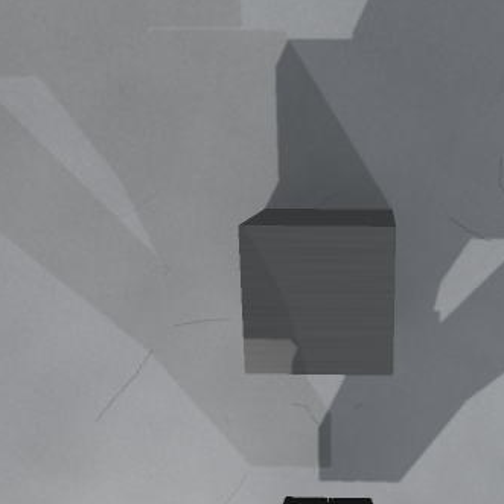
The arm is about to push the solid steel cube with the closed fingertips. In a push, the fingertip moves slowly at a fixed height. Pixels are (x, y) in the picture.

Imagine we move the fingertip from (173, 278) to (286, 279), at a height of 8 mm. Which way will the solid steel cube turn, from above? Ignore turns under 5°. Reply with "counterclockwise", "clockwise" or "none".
none
